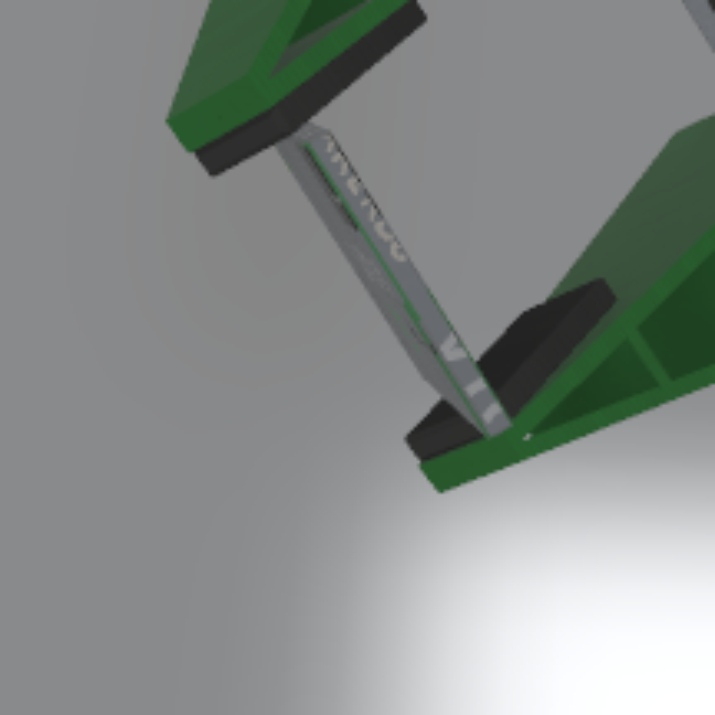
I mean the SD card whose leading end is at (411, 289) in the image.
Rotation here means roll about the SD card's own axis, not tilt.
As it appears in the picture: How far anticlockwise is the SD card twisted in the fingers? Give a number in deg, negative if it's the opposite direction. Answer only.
-3
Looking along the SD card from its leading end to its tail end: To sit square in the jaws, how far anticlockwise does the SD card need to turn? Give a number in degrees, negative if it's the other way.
+3
